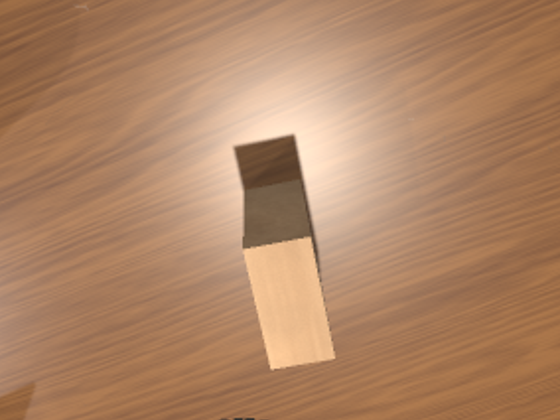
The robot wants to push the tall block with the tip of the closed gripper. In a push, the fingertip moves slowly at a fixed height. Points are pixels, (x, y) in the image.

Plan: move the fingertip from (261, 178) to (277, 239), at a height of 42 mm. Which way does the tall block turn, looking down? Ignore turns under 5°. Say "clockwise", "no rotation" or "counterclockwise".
no rotation
